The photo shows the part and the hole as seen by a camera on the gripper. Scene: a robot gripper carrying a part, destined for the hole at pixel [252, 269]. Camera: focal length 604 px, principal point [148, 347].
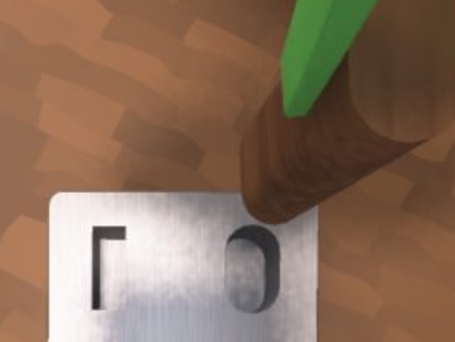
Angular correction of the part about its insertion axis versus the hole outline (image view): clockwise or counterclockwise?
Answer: clockwise
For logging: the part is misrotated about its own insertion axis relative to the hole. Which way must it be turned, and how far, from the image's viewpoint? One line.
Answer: clockwise 3.0 degrees
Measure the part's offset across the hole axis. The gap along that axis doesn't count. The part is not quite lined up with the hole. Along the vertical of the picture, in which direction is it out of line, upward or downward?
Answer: Upward
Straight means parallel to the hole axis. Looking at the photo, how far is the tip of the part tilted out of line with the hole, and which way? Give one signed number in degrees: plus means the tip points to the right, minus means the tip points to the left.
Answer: -4.3°
